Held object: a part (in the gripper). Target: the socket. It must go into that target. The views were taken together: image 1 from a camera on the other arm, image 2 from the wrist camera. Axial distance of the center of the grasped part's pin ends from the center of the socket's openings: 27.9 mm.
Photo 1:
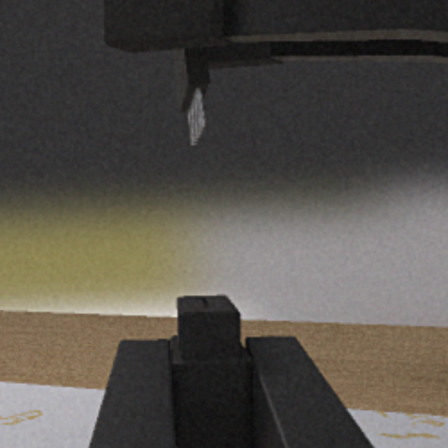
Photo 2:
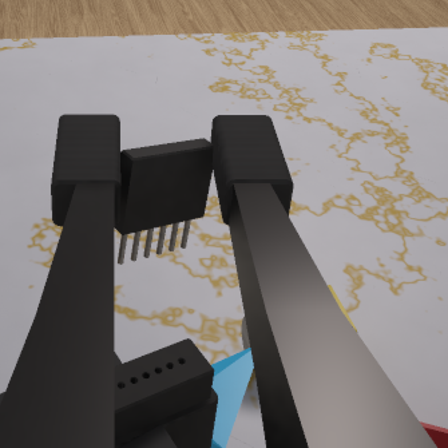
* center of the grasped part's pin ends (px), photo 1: (198, 136)
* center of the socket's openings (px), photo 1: (205, 302)
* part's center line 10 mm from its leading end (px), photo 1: (191, 78)
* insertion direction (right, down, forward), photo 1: [0.03, 1.00, -0.01]
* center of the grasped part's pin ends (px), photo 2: (152, 254)
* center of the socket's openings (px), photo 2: (152, 372)
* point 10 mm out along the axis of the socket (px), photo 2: (155, 332)
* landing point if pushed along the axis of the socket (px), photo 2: (142, 374)
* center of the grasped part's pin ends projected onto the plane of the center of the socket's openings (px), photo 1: (203, 304)
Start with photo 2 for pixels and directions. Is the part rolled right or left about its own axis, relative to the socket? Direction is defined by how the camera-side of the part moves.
right
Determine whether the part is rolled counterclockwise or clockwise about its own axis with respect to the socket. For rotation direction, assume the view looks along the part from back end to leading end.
counterclockwise
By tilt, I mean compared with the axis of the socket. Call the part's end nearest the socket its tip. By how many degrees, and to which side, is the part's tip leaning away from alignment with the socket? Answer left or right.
4 degrees, left
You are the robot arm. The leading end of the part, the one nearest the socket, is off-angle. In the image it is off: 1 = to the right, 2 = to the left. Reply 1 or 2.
2
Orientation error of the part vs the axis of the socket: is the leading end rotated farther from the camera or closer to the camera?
closer
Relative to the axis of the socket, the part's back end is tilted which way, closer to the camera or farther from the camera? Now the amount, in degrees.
7 degrees farther
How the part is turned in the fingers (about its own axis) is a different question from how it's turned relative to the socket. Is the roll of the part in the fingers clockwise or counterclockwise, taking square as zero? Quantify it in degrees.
31 degrees counterclockwise
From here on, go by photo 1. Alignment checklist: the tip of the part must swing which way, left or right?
left
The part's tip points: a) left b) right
b
